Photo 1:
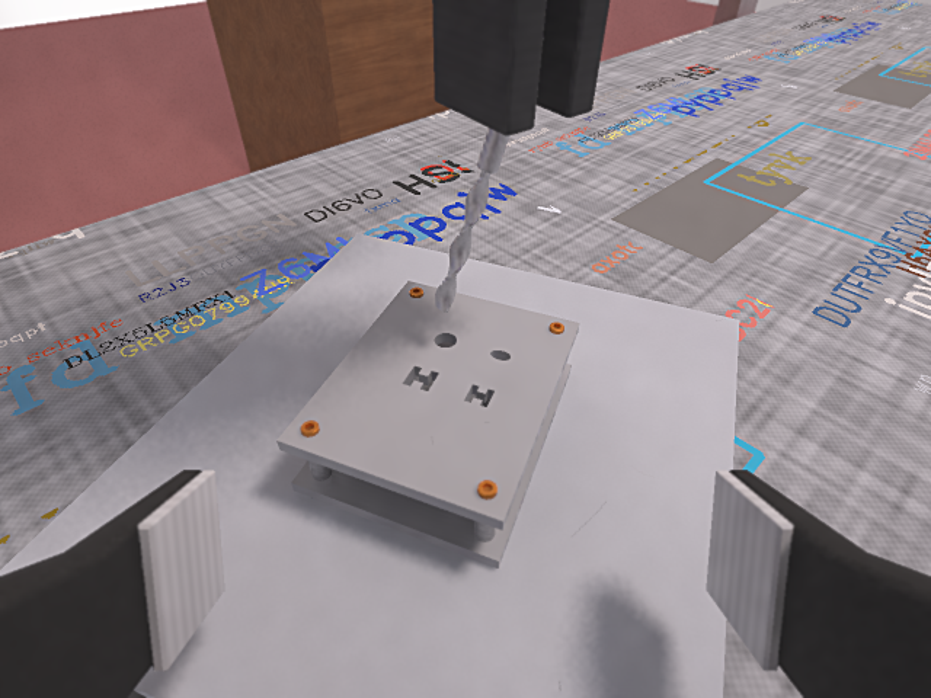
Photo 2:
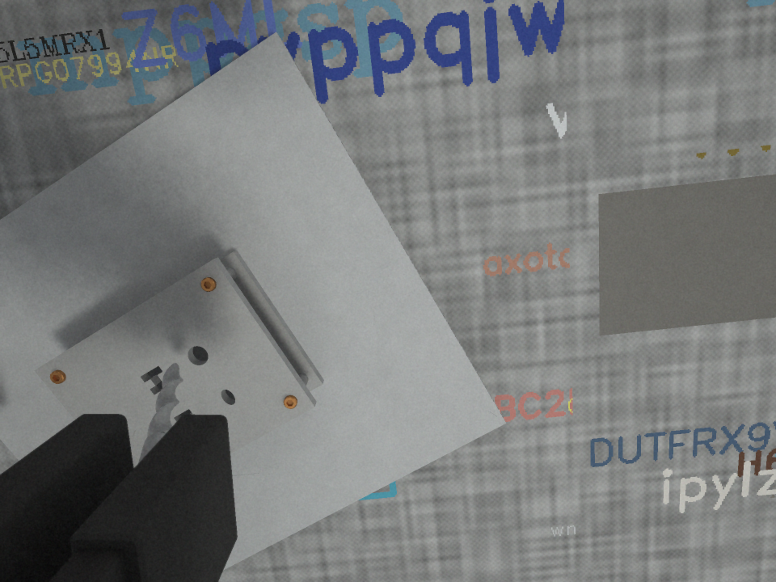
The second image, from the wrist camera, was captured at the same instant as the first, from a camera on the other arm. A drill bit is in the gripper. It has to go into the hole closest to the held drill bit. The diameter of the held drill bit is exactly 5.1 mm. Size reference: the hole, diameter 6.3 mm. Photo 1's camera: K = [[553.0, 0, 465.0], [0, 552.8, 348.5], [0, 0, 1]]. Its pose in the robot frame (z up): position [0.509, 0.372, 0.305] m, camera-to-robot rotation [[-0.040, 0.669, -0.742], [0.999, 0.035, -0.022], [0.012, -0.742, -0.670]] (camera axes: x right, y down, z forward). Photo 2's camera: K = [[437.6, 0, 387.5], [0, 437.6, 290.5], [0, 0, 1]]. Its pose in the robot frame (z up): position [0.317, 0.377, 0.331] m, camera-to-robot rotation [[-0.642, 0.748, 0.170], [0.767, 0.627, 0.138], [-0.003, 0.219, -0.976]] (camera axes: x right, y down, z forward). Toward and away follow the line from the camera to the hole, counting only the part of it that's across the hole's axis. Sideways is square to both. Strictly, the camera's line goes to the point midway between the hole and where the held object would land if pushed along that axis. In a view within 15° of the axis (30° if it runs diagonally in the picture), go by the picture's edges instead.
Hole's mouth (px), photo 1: (445, 340)
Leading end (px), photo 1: (440, 307)
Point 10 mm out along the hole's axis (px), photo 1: (445, 312)
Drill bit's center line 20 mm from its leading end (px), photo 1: (464, 237)
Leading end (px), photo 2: (175, 371)
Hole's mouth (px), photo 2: (198, 355)
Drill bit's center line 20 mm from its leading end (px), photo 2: (167, 404)
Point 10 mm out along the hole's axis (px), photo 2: (183, 368)
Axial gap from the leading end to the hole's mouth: 12.1 mm
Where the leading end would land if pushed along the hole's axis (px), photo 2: (193, 355)
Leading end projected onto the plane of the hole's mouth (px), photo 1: (441, 342)
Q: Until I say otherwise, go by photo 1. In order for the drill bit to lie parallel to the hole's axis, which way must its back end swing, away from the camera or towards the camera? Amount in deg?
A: 10.9 deg towards
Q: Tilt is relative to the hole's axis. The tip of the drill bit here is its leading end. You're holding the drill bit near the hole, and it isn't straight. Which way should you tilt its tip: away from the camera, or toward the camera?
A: away
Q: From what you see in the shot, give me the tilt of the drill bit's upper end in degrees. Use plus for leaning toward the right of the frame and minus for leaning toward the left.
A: 17.6°
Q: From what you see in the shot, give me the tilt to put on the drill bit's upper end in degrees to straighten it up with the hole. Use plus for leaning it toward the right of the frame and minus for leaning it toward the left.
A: -17.6°
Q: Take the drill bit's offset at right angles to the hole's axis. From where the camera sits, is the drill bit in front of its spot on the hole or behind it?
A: in front
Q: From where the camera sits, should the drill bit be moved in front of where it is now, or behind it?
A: behind
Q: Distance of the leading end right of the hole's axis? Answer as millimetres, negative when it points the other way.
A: -1.1
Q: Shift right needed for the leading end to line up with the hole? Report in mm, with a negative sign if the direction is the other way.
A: 1.1
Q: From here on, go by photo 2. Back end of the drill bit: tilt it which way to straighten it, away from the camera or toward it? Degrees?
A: Away from the camera, 15.2°
